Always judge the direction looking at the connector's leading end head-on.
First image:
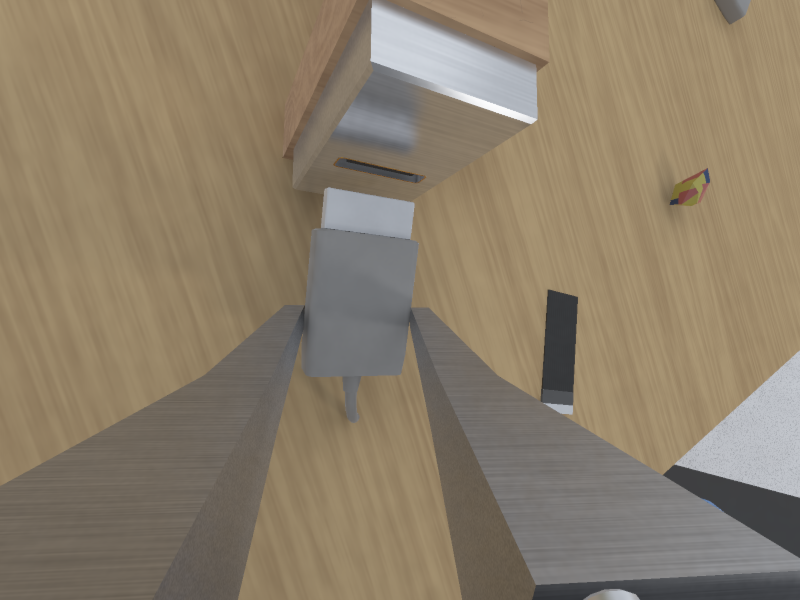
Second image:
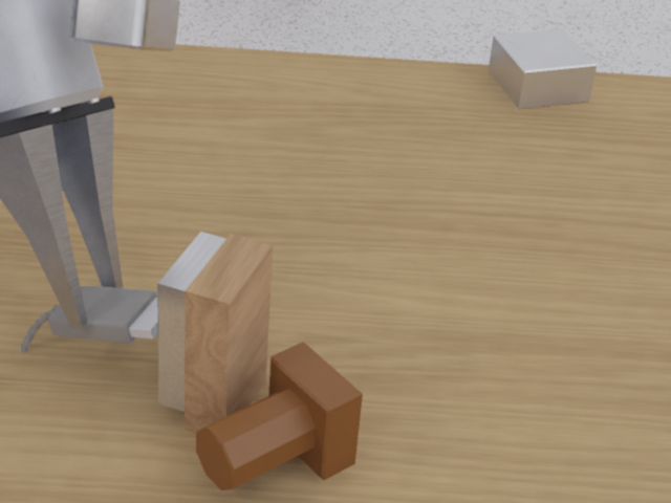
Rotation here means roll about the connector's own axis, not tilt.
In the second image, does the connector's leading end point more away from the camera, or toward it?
toward
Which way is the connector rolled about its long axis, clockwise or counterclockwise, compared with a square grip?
counterclockwise
